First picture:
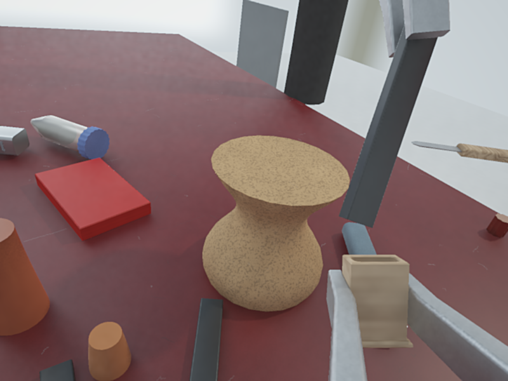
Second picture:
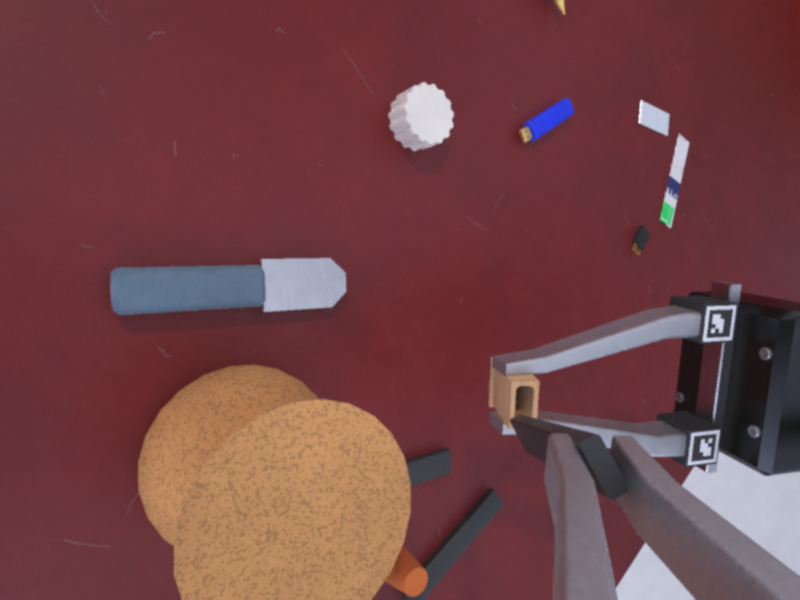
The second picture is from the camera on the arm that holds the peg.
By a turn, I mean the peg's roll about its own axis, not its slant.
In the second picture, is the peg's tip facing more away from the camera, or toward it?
Away

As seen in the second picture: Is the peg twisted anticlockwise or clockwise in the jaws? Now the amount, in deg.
28° anticlockwise
